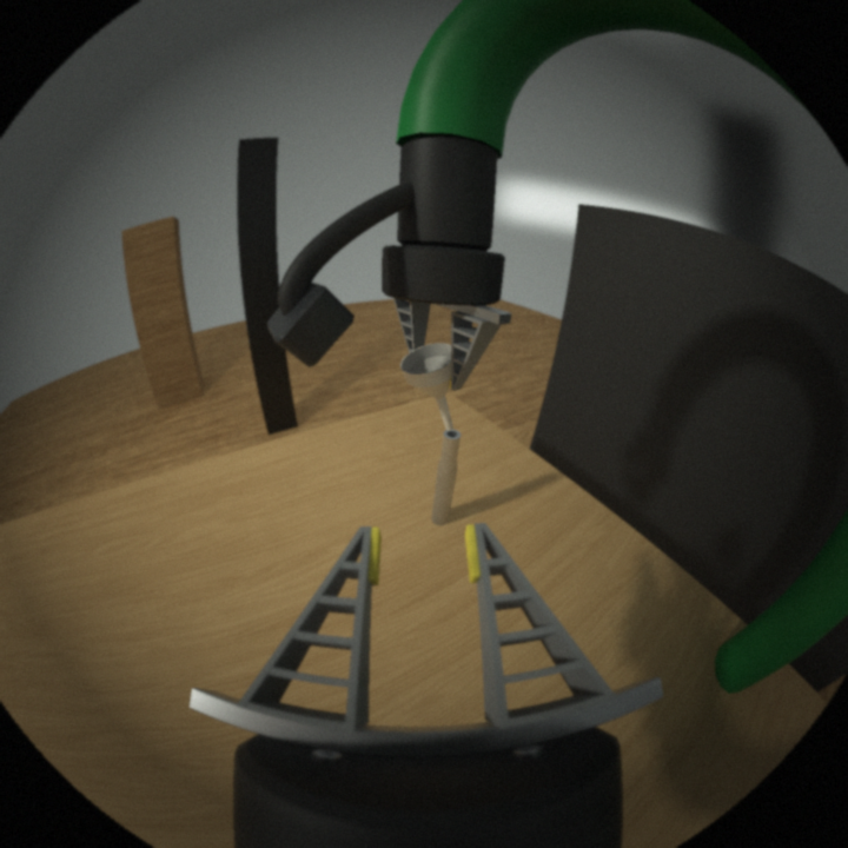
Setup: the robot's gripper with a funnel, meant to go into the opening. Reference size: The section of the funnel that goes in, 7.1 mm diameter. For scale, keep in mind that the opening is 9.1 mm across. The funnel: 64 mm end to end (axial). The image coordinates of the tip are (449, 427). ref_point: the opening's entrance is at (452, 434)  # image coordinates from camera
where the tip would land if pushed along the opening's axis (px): (448, 437)
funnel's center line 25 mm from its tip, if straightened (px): (453, 399)
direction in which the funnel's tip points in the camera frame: [0.29, 0.73, 0.62]

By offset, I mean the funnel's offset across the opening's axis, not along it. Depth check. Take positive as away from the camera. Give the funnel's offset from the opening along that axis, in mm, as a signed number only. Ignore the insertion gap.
-5.4
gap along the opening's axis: 9.2 mm

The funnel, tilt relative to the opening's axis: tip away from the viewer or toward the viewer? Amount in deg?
11° away
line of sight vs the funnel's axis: 48°

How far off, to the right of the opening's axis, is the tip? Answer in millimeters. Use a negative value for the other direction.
-2.6

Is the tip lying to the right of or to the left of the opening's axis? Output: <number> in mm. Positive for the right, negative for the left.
-2.6

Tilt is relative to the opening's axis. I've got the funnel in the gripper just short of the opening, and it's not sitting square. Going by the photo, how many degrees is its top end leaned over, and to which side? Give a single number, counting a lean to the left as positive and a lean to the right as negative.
18°
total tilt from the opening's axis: 21°
